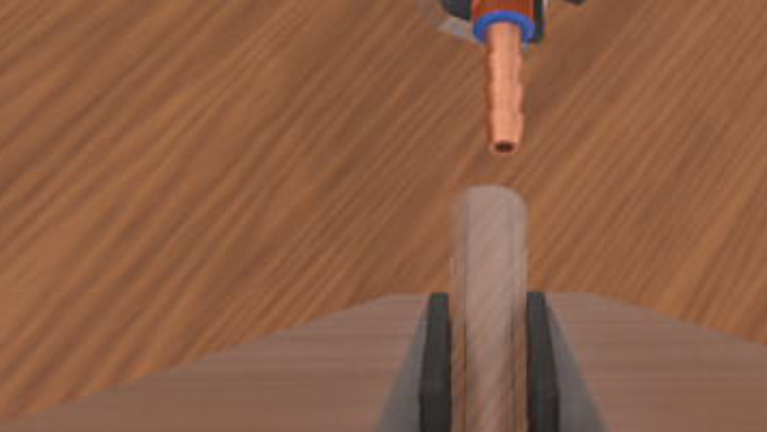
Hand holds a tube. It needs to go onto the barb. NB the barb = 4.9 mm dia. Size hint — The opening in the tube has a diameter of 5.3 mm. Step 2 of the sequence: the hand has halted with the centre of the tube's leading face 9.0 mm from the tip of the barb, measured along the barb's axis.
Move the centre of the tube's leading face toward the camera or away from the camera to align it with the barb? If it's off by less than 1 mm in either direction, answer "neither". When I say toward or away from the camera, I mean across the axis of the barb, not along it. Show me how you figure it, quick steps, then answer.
Leading end at [488, 205], barb at [504, 147]
Gap along the axis ≈ 9.0 mm
Pushed straight on, it lands at [488, 137]
Its miss has a component of 10.2 px toward the camera
Scale that way ≈ 4.22 px/mm
Offset = 10.2 / 4.22 = 2.4 mm
Final answer: away
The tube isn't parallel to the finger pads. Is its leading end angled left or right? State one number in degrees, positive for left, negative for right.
-1
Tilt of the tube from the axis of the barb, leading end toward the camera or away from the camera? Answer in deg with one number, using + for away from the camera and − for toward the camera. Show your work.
If it were straight, the tube would be seen about 63° from end-on
It's seen about 55° from end-on
Its rear end leans 63 - 55 = 8° toward the camera, so its leading end points away from the camera
Final answer: 8
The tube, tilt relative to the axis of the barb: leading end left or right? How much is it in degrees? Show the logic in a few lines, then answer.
Leading end at [488, 205]
20 mm back along its center line: [488, 359]
If it were straight, that would be at [489, 370]
The difference has a component of 0.6 px left
At about 9.32 px/mm, that's 0.6 / 9.32 = 0.1 mm
Its rear end leans asin(0.1 / 20) = 0° that way
Final answer: 0°
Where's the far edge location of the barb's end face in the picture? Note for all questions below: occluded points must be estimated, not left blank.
[504, 155]
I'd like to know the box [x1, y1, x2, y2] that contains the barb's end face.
[488, 139, 519, 155]
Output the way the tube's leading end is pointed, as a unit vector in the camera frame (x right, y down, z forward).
[0.00, -0.85, 0.52]
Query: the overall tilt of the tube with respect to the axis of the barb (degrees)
8
